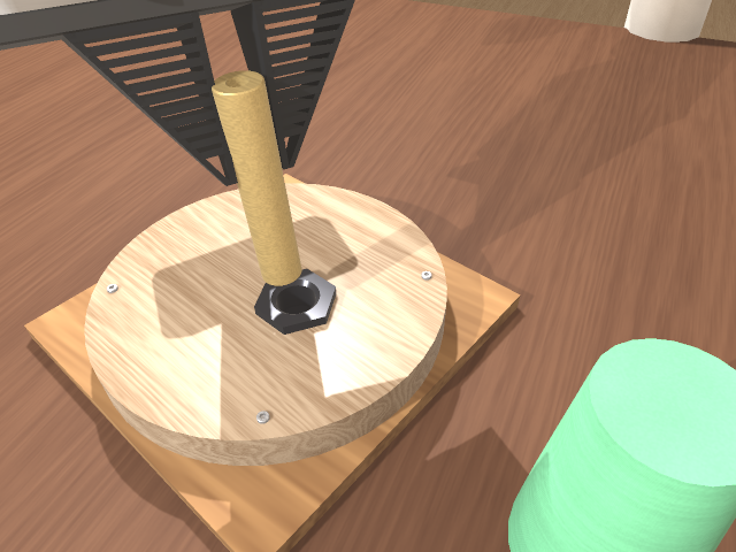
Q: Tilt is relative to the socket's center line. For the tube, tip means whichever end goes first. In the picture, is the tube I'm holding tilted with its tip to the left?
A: No
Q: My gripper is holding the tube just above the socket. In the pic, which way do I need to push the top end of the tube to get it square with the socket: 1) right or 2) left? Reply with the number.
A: 1
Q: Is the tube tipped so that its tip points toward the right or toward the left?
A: Its tip points toward the right.
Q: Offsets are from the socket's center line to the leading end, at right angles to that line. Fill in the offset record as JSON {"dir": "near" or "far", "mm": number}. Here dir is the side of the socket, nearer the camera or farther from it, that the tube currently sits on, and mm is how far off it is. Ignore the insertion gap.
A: {"dir": "near", "mm": 2.3}
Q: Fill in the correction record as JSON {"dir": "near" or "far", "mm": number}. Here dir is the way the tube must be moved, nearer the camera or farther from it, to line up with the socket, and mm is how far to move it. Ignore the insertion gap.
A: {"dir": "far", "mm": 2.3}
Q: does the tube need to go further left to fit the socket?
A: no
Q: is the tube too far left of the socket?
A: yes
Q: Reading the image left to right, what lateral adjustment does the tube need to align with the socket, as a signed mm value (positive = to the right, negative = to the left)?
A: +3.5 mm
